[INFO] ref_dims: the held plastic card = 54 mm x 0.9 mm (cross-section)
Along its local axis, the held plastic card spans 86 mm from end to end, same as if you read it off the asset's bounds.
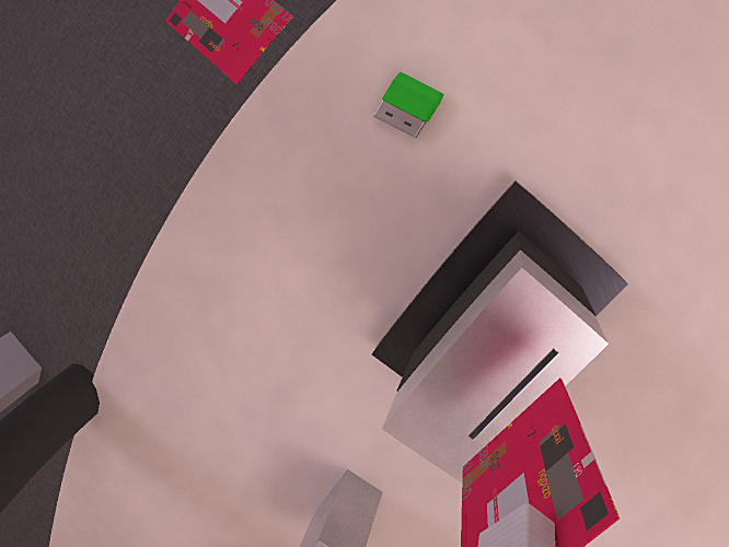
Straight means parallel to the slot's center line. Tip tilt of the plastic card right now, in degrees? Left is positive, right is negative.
+4°
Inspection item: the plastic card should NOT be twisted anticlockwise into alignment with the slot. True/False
False
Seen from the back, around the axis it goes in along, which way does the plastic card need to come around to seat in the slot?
Counterclockwise
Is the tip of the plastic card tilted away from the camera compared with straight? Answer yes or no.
yes
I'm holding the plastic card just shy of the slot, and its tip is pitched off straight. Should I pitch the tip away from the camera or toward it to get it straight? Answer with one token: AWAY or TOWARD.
TOWARD
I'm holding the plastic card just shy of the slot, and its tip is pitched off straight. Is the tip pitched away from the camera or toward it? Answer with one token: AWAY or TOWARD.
AWAY
